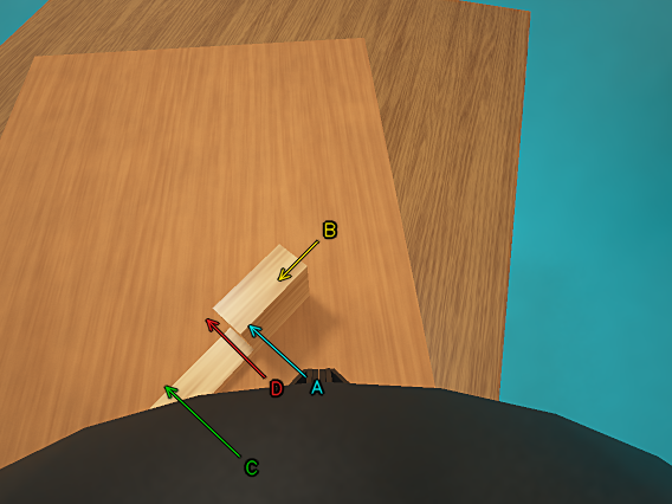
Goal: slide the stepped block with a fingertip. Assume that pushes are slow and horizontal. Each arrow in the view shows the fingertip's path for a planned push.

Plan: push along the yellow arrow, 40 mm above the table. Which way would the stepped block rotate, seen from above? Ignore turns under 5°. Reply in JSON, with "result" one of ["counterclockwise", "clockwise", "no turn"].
{"result": "no turn"}
